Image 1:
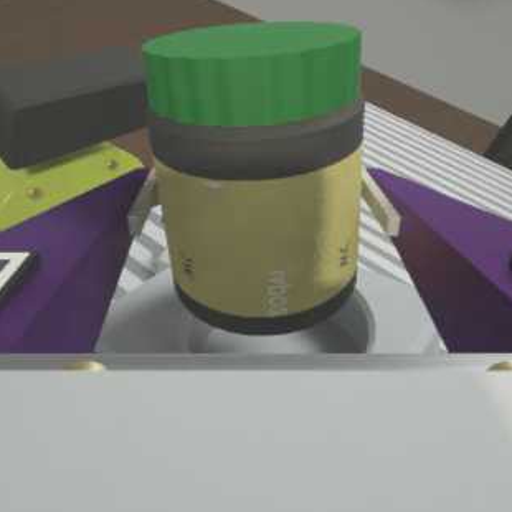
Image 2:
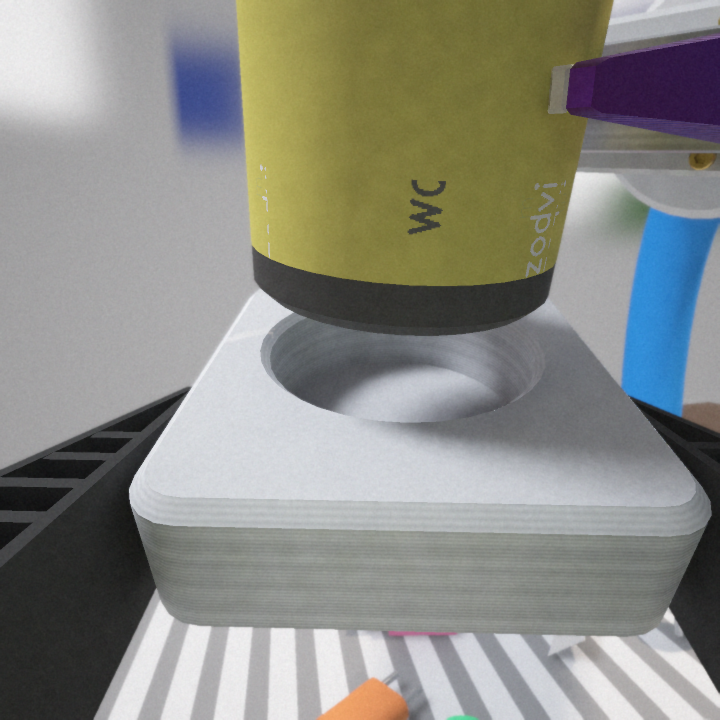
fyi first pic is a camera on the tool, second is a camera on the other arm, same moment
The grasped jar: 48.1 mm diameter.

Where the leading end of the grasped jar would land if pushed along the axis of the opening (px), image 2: x=396, y=350
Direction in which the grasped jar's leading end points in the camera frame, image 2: [-0.05, 0.89, 0.45]

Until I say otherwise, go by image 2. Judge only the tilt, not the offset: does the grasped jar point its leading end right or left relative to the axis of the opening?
Left

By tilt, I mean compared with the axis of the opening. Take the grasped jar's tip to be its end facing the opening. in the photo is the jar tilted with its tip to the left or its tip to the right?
left
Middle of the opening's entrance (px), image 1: x=275, y=315
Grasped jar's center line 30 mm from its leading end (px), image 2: x=414, y=80
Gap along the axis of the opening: 13 mm
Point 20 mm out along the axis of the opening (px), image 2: x=405, y=235

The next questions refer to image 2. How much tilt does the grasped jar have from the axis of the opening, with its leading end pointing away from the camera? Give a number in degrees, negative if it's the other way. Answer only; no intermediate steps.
-2.3

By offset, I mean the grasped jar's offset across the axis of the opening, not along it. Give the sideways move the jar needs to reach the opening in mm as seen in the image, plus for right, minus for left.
+1 mm

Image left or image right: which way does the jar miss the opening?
Image left
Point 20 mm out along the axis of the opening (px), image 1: x=271, y=253
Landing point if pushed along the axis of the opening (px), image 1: x=266, y=308
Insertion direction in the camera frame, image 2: [0.00, 0.88, 0.48]
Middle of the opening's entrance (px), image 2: x=401, y=341
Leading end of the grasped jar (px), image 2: x=398, y=284
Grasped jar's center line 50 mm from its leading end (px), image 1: x=253, y=88
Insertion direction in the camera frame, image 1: [0.07, 0.94, 0.34]

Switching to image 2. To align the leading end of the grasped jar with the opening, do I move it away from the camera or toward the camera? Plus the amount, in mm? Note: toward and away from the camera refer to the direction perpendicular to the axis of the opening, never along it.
Away, 4 mm

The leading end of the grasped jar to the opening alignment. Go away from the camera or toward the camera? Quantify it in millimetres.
Away, 4 mm
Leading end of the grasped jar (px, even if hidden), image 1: x=264, y=270
